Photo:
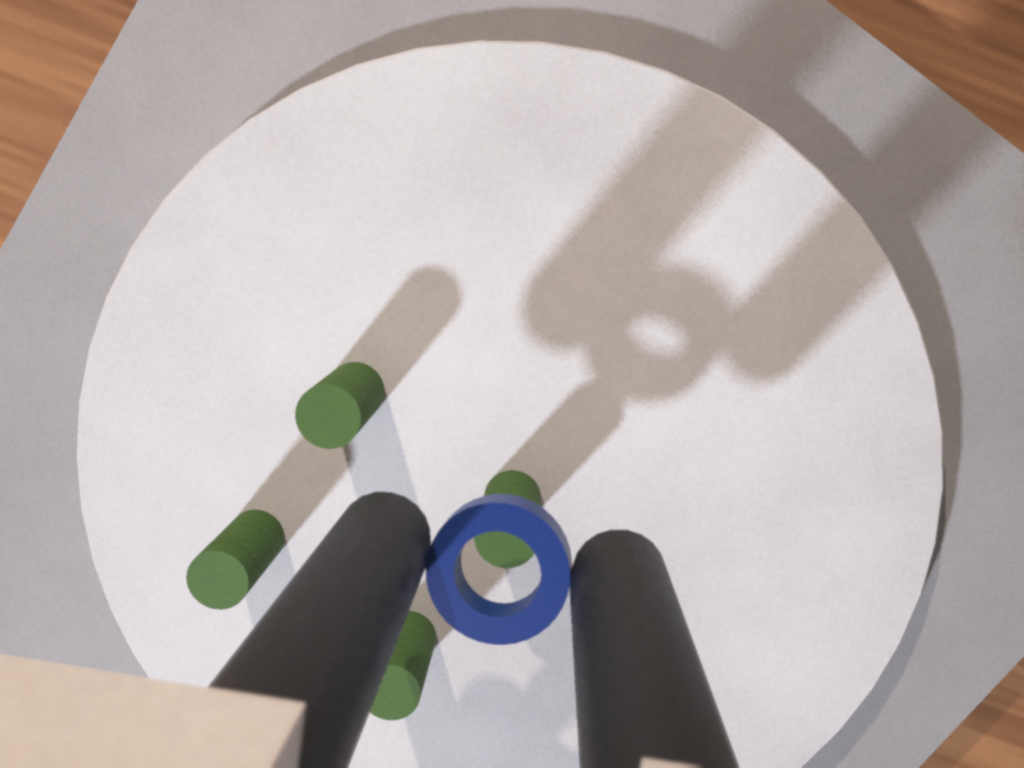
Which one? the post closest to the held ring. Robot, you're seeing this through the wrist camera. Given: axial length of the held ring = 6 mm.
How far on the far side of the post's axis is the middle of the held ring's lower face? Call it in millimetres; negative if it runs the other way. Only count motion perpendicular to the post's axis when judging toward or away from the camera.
-1
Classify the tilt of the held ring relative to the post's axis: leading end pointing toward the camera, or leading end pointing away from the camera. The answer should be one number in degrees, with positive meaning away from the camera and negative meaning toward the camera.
6
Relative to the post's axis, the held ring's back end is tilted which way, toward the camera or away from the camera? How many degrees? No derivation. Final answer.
toward, 6 degrees
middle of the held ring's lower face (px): (502, 562)
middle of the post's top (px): (506, 538)
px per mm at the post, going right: 6.1
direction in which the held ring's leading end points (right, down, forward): [0.11, -0.09, 0.99]
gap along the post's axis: 11 mm
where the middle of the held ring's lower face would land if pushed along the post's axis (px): (506, 533)
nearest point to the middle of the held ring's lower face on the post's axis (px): (502, 566)
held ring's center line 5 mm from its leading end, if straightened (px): (500, 576)
